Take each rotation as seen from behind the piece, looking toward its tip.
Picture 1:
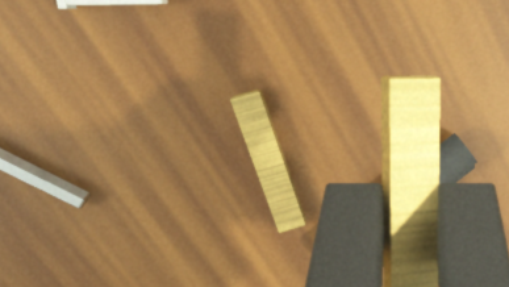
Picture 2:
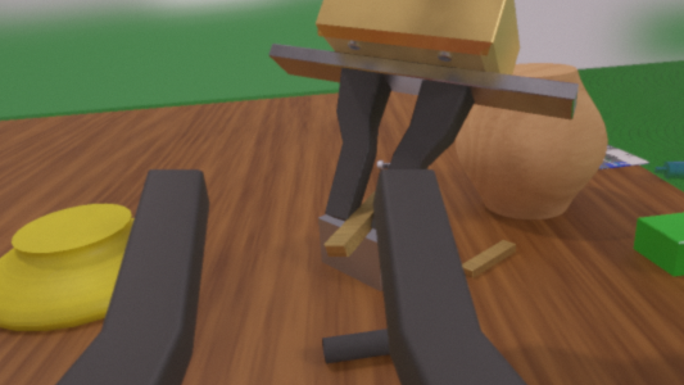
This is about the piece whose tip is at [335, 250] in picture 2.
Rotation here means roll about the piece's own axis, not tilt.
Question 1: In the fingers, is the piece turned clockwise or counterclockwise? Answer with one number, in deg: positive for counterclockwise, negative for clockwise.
-19.1

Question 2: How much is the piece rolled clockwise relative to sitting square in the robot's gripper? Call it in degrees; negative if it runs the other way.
19.1
